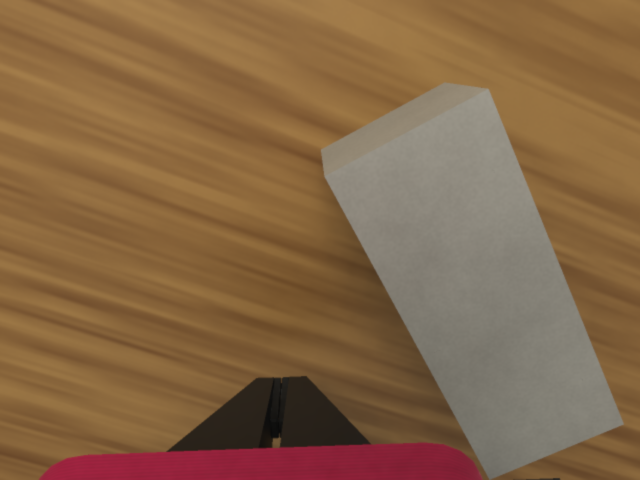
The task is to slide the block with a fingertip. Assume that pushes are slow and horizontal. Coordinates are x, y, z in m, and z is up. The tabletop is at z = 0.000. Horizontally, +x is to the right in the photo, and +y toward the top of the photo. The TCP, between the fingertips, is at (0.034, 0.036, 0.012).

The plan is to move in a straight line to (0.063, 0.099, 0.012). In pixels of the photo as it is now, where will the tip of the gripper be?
(404, 149)

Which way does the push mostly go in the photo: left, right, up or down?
up

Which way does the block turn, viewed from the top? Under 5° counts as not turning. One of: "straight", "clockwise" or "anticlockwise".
clockwise
